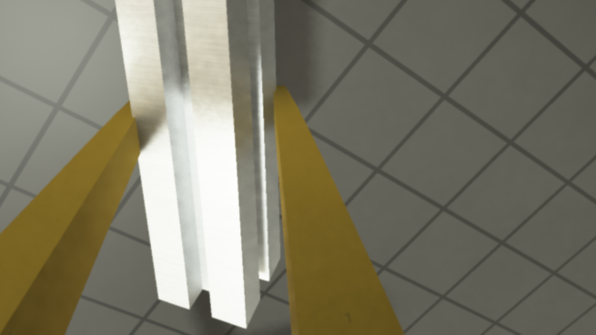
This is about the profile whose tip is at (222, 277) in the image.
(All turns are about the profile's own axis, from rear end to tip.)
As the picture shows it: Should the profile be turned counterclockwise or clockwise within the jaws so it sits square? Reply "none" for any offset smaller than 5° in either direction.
Counterclockwise
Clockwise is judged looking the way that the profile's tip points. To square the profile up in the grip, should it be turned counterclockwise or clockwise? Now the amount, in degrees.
22° counterclockwise
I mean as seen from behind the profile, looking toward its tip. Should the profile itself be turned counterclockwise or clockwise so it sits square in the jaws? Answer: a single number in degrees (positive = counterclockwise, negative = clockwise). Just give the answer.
22
